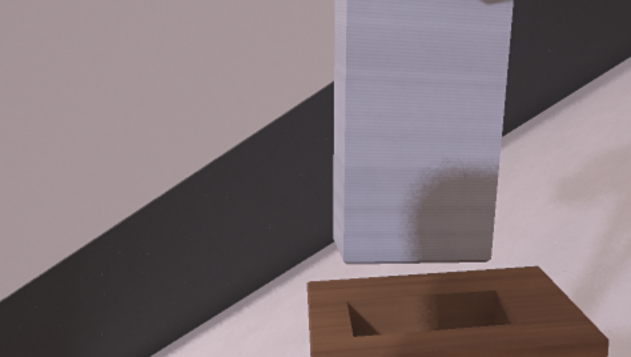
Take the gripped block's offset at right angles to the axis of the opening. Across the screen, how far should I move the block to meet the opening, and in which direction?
2 mm to the right

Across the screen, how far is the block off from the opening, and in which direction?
2 mm to the left

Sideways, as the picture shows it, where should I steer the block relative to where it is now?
Further right

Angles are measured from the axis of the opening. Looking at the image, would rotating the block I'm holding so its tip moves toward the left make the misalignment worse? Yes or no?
Yes

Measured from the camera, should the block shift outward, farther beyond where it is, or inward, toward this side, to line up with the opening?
Inward
